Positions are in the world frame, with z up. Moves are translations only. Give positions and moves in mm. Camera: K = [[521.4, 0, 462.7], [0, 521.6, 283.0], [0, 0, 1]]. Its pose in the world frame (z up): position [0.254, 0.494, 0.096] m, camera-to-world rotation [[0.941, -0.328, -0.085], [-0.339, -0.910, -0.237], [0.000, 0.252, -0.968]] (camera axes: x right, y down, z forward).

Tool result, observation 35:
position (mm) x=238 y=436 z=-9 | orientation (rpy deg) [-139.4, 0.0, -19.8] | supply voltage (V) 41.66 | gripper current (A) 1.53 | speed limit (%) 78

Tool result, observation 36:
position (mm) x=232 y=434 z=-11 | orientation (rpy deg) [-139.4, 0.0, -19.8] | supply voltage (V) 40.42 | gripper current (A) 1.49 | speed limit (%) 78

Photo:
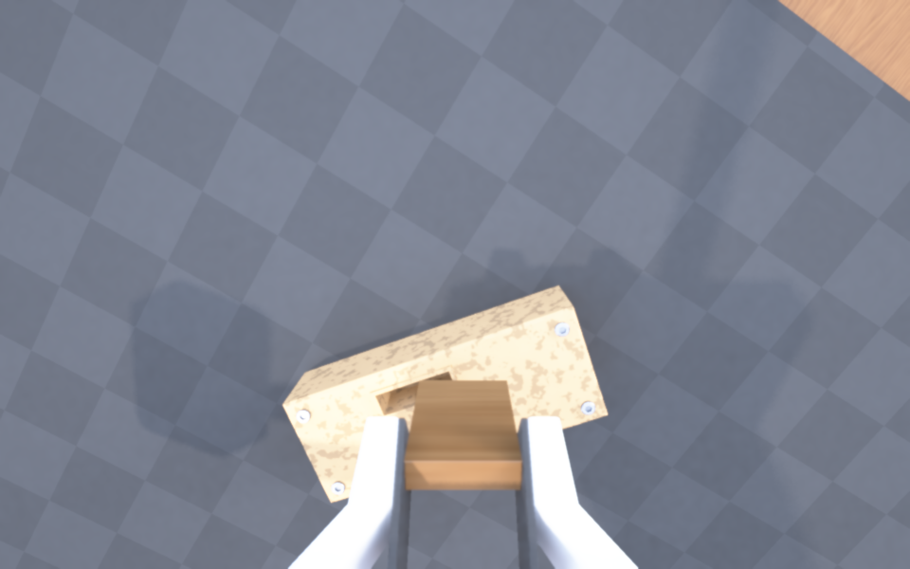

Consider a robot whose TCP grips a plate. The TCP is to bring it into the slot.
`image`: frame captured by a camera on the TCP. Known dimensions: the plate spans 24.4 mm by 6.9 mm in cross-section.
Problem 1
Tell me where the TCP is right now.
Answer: x=232 y=434 z=-11

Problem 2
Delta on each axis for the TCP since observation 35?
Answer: x=-6 y=-2 z=-2

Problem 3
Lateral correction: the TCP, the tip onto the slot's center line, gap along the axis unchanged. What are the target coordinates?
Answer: x=214 y=430 z=-11
